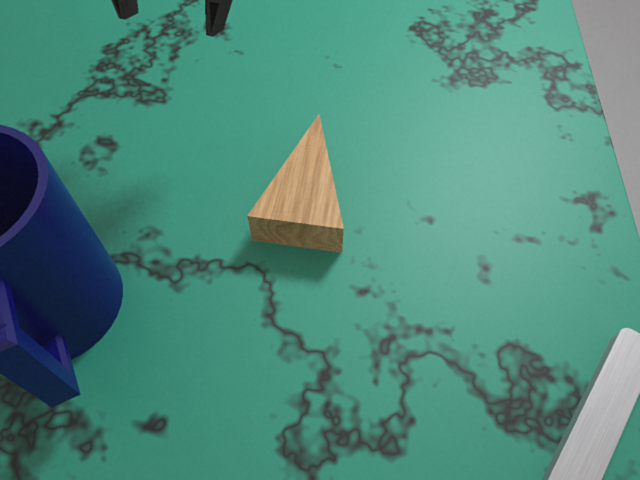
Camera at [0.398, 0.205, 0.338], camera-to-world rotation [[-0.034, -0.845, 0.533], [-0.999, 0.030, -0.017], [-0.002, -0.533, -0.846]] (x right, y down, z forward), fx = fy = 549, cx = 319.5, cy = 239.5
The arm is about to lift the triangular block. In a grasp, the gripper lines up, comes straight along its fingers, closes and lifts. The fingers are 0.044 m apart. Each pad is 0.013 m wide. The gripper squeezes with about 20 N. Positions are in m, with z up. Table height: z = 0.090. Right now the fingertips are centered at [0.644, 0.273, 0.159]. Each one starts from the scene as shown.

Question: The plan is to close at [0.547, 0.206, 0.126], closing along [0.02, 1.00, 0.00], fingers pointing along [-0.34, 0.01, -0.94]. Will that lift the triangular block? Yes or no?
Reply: No

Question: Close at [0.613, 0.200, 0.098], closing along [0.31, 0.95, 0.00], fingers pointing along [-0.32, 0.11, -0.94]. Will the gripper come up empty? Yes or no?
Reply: No

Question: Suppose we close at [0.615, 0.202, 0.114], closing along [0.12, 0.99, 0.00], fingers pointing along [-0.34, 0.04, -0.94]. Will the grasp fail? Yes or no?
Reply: Yes

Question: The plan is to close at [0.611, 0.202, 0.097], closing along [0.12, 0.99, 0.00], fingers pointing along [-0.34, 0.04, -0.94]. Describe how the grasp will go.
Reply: It's held firmly, and lifts cleanly.

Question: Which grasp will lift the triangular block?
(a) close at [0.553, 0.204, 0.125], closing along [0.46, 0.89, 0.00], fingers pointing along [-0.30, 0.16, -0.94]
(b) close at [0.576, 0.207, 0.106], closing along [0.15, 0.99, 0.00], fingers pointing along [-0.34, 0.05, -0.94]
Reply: (b)

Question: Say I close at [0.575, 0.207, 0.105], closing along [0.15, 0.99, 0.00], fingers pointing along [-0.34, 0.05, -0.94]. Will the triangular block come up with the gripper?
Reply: Yes.
